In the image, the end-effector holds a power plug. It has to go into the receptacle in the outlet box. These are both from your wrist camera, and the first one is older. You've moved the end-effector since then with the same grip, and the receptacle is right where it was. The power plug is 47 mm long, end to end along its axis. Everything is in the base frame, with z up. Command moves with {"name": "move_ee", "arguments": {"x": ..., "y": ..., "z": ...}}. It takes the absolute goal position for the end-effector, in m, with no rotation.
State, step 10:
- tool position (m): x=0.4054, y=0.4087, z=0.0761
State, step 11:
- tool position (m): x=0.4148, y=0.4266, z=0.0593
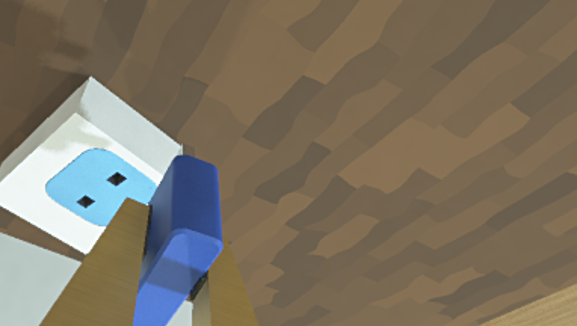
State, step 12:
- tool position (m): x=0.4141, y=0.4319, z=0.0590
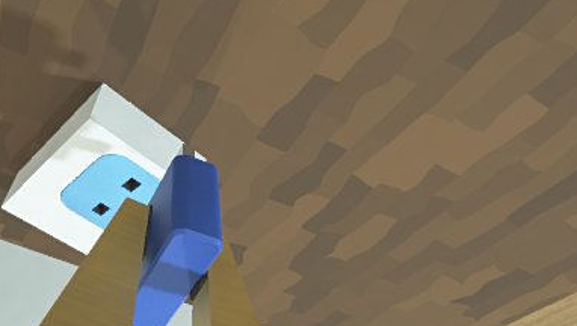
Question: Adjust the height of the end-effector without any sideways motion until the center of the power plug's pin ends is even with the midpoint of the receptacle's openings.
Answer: {"name": "move_ee", "arguments": {"x": 0.4141, "y": 0.4319, "z": 0.0404}}

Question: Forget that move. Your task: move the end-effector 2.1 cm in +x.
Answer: {"name": "move_ee", "arguments": {"x": 0.4351, "y": 0.4319, "z": 0.0590}}
